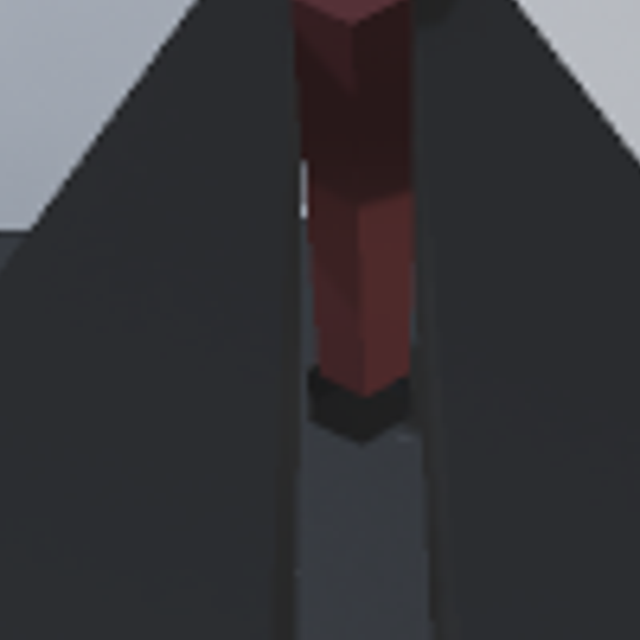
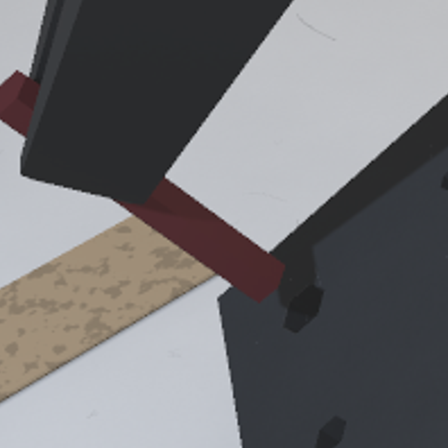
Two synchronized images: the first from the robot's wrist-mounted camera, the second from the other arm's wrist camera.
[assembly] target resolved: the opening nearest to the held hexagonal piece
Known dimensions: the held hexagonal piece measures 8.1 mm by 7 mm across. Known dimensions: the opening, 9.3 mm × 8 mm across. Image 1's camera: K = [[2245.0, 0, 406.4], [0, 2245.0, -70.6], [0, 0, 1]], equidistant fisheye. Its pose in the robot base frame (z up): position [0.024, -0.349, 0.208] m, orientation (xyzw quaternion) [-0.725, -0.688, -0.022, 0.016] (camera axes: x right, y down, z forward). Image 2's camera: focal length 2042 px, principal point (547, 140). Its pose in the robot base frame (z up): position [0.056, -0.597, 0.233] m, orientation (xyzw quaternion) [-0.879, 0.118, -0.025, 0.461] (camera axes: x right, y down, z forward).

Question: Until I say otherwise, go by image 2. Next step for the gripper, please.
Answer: Turn the held hexagonal piece 3° anticlockwise, as seen from its back end. Then push it straight in.
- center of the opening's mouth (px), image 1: (358, 391)
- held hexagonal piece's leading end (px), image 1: (364, 348)
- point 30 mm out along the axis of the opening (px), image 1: (355, 209)
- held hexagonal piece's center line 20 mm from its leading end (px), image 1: (360, 227)
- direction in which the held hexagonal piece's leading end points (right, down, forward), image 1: [0.00, 0.58, 0.81]
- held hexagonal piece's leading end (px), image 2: (266, 280)
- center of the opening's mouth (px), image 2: (302, 308)
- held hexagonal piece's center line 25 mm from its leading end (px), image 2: (147, 195)
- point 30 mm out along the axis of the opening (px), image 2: (160, 208)
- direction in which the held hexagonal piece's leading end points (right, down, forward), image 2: [0.62, 0.54, 0.56]
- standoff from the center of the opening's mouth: 7.9 mm
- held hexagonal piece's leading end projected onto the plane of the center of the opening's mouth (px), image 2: (302, 306)
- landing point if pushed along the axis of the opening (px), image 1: (365, 391)
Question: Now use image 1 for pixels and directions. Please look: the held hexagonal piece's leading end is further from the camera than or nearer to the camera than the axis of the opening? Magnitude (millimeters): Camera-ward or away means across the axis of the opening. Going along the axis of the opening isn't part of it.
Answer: 0.0 mm
